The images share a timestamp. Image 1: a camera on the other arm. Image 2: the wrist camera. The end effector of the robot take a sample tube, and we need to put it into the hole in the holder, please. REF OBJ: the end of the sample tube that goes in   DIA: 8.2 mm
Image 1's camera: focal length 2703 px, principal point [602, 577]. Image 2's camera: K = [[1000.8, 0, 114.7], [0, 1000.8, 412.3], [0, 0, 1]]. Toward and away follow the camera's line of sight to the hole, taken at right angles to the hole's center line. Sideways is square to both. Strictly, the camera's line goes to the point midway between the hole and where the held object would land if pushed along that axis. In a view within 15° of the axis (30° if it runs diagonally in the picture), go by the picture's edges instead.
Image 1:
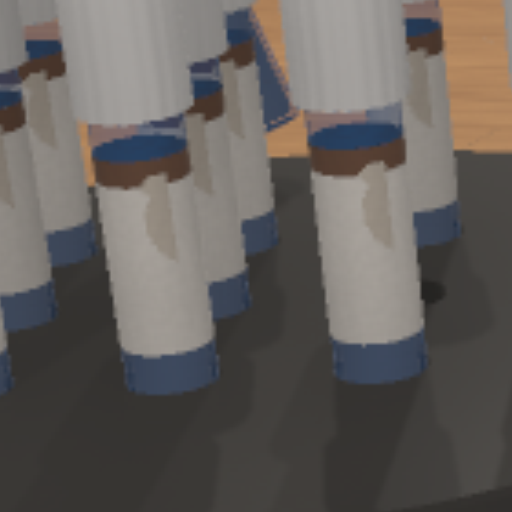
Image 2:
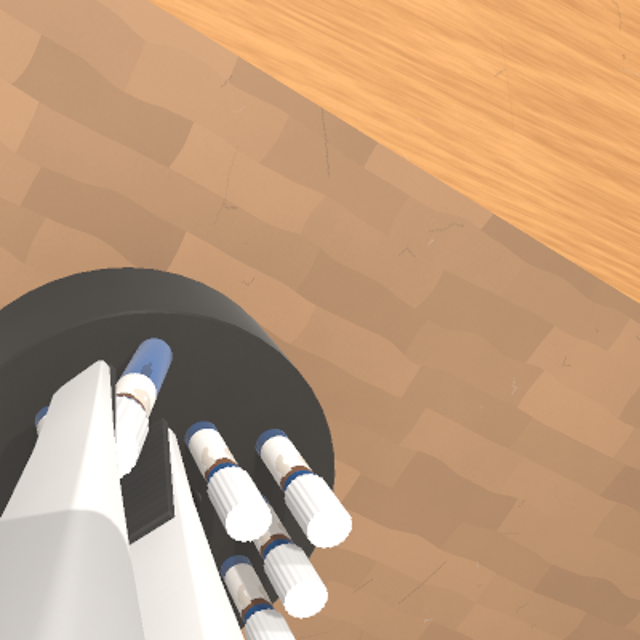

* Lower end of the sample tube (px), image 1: [267, 129]
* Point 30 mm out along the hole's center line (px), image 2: [216, 569]
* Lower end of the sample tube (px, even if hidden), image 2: [154, 355]
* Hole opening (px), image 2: [185, 502]

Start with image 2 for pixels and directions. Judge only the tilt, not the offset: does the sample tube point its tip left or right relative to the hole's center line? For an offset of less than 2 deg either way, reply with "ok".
Right

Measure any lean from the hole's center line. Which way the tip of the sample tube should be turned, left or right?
It should be turned to the left.

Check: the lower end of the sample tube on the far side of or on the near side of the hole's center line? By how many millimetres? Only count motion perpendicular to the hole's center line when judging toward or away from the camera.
Near side, 43.6 mm
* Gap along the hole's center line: 5.5 mm

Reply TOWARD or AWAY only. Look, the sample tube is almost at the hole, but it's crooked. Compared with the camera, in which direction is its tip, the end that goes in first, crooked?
AWAY

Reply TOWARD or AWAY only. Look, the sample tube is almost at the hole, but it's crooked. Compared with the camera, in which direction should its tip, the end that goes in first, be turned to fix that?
TOWARD
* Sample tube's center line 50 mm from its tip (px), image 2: [124, 414]
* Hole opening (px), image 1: [402, 294]
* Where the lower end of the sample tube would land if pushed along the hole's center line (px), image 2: [149, 346]
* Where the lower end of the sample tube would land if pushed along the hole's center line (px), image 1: [273, 178]
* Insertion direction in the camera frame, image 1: [0.07, 0.90, 0.43]
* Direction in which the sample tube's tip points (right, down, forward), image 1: [0.40, 0.87, 0.28]
